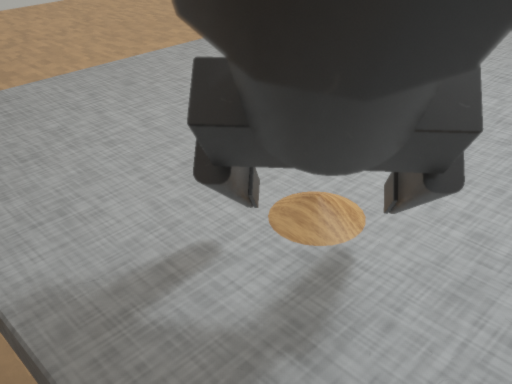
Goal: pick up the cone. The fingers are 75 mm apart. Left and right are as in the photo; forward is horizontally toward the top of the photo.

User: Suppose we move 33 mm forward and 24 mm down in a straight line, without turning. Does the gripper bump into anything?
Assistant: No
